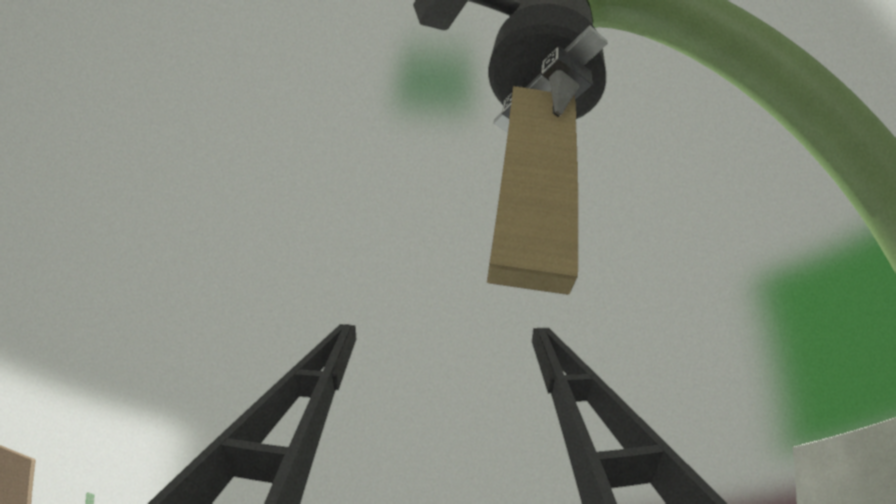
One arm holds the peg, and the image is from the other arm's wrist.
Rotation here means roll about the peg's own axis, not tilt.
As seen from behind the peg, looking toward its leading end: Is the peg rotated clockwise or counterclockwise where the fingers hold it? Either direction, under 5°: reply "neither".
Clockwise
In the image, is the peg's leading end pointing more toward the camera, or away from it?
Toward
